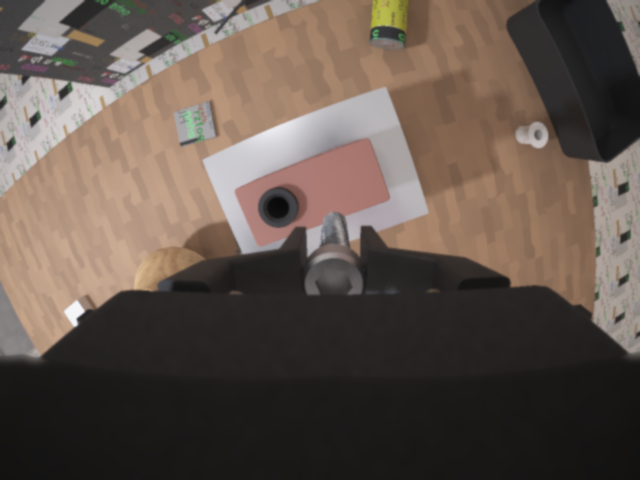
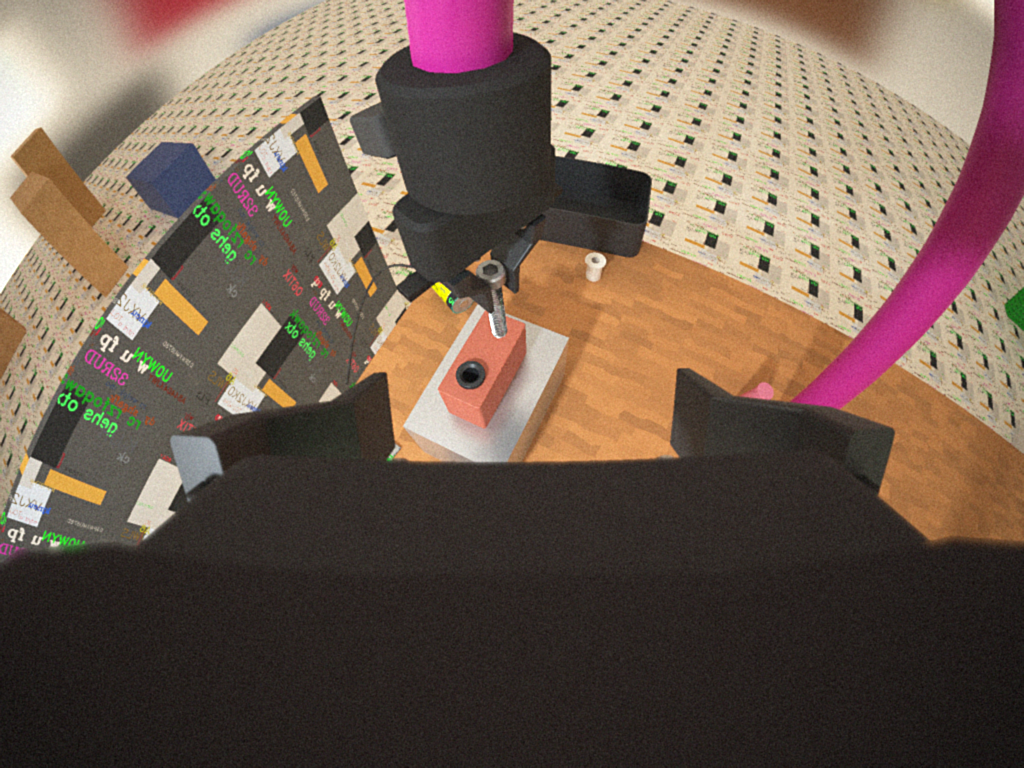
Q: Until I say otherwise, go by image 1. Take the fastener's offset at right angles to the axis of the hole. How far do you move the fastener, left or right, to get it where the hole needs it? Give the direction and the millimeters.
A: 33 mm left

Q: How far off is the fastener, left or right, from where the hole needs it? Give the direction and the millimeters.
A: 33 mm right

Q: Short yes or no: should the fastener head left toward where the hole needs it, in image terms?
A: Yes

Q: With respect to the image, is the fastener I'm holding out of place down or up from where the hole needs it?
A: down
